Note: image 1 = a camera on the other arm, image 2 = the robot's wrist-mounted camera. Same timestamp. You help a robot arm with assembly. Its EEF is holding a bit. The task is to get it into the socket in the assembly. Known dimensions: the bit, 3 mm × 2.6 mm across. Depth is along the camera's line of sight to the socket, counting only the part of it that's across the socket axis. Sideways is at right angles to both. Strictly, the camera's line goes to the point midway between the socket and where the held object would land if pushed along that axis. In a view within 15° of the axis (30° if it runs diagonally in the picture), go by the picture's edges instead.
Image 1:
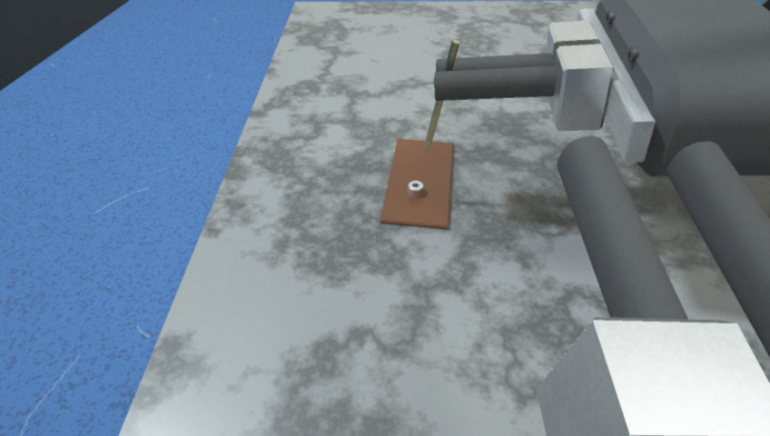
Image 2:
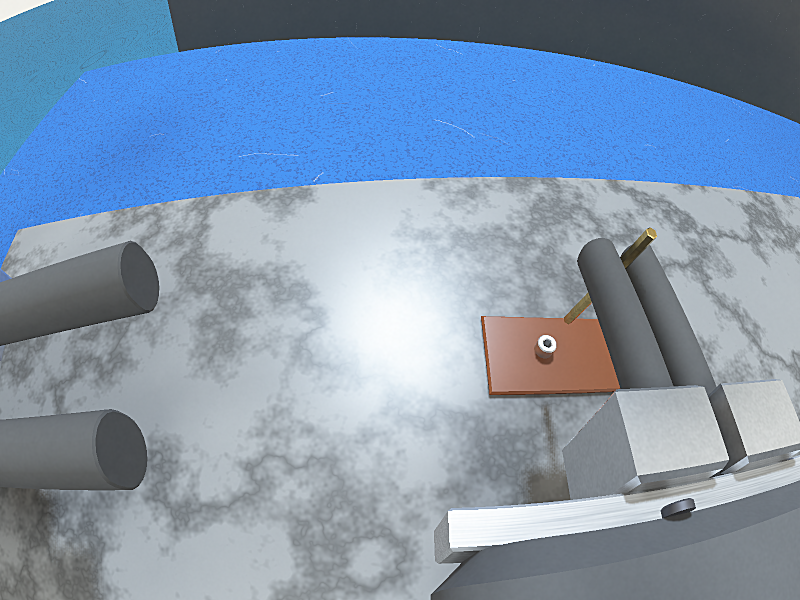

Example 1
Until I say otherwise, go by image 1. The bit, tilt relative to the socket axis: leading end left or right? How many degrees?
10° left

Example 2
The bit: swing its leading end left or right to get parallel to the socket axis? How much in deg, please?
10° right

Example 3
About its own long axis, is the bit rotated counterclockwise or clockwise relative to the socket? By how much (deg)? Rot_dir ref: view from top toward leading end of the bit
Unclear from this view: probably between 12° clockwise and 19° counterclockwise. I'd look again from closer, or from another side.

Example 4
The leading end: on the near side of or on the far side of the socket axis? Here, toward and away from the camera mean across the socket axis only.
near side

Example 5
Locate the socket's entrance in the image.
[415, 184]

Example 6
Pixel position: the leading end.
[426, 149]

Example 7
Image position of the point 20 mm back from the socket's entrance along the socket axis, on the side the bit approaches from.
[417, 148]

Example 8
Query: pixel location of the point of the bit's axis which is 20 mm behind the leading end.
[437, 109]

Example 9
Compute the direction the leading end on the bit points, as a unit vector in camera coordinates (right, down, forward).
[-0.16, 0.72, 0.67]

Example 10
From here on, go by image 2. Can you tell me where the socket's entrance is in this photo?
[547, 343]

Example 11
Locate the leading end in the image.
[567, 320]

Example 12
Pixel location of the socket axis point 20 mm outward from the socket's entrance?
[568, 311]

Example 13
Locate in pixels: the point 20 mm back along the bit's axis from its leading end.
[596, 290]

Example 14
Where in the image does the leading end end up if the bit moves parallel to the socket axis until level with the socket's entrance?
[545, 352]

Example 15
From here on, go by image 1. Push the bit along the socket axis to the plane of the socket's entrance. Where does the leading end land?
[423, 187]
